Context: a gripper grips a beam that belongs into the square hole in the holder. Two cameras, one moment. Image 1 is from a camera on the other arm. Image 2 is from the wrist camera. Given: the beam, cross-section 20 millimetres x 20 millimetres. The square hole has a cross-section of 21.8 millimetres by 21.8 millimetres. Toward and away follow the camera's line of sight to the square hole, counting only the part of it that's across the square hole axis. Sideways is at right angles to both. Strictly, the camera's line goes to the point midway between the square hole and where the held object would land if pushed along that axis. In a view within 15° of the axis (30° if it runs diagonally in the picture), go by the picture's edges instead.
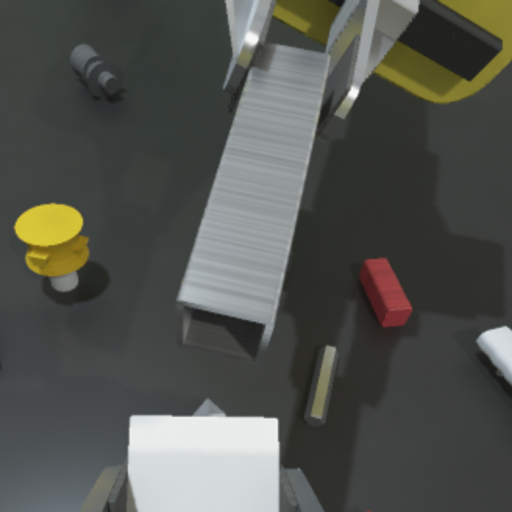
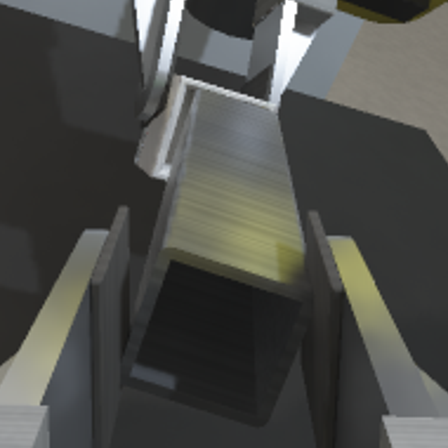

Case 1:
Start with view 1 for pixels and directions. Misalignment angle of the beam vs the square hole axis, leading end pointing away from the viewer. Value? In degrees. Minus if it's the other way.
-15

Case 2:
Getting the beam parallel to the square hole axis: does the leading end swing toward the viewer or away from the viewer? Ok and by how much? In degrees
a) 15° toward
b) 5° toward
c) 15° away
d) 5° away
c

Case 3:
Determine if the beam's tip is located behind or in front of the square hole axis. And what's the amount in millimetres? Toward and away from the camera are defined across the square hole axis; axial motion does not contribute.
In front, 2 mm

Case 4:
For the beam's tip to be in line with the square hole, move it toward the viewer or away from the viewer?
Away

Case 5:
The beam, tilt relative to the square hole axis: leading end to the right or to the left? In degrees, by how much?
Left, 13°

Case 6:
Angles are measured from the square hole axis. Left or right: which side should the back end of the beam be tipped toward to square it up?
Left

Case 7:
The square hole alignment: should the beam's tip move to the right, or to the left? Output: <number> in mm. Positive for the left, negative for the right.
3

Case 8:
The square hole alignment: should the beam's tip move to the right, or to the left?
Left

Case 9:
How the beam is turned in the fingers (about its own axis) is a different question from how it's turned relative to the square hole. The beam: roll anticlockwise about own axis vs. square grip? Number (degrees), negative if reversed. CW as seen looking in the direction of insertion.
-18
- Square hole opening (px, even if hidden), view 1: (204, 421)
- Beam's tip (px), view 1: (221, 335)
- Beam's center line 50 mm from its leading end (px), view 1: (265, 167)
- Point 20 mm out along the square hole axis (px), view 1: (205, 329)
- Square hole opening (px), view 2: (215, 140)
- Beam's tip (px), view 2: (224, 139)
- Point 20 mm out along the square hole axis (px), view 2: (237, 151)
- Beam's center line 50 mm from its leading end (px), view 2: (220, 228)
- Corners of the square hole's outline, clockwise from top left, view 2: (187, 88), (265, 111), (241, 191), (163, 170)
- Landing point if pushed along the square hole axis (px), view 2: (204, 130)
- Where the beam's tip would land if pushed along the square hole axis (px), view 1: (220, 421)

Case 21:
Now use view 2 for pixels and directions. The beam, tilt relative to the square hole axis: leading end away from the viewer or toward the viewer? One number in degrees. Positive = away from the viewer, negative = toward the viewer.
11

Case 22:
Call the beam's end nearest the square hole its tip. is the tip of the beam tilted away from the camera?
yes

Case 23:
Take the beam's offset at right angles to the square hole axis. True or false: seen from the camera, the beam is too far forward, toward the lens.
True
